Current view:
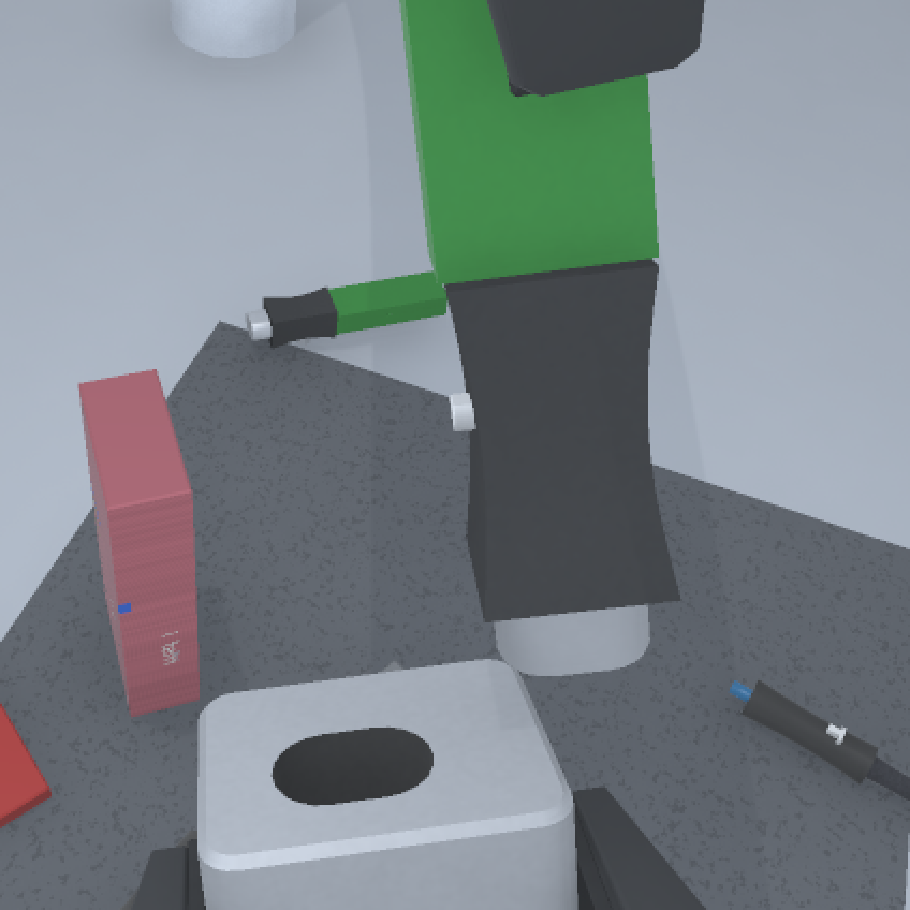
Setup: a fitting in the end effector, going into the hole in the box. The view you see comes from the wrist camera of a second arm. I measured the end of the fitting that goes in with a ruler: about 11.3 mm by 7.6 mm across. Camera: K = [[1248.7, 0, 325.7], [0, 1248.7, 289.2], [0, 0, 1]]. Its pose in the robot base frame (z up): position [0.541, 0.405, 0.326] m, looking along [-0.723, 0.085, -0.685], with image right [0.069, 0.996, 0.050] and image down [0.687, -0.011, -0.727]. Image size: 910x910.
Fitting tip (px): x=573, y=646
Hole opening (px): x=352, y=764
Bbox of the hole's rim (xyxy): [272, 727, 433, 805]
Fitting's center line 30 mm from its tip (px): x=537, y=259
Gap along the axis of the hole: 4 mm
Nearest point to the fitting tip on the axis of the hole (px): x=347, y=710
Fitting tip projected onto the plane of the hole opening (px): x=575, y=698
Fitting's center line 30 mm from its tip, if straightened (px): x=556, y=259
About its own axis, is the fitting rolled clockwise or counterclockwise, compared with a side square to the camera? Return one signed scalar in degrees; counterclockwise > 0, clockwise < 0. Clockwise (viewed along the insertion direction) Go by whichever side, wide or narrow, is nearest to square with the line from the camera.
7
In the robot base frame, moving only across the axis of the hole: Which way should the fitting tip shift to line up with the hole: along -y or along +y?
-y
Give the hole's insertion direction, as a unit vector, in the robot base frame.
[0.47, 0.10, -0.88]
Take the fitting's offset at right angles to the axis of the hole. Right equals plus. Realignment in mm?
-17 mm
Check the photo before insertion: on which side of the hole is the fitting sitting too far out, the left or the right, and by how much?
The right, 17 mm
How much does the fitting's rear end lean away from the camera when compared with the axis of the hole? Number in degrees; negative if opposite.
1
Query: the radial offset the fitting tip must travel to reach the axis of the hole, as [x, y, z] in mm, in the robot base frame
[4.6, -17.4, 0.4]
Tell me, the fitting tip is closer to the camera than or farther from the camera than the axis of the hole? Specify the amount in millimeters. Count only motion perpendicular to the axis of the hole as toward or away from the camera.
Farther, 7 mm
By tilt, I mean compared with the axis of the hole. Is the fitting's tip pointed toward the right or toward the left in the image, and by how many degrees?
Toward the right, 2°
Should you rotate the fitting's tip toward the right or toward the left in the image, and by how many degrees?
Toward the left, 2°
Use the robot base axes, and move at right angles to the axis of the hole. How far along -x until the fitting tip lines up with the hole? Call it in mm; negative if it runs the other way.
-5
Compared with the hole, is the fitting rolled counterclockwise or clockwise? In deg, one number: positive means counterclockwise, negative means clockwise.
-6
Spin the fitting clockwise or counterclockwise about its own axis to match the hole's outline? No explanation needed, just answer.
Counterclockwise
